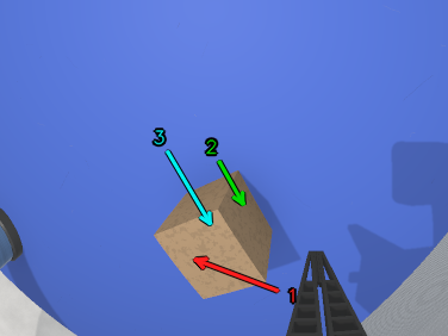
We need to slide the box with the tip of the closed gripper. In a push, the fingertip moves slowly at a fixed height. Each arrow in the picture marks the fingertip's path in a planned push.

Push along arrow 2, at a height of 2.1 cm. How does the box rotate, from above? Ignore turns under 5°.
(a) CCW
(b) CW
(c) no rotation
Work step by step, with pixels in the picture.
The push goes from [219, 161] to [242, 203].
In the picture, it goes mostly down.
The center of mass is at [220, 233]. Projected to the push's height, it's at [223, 224].
The push's line passes right of the center of mass.
Pushing down, right of the center of mass, turns it clockwise.
Answer: b
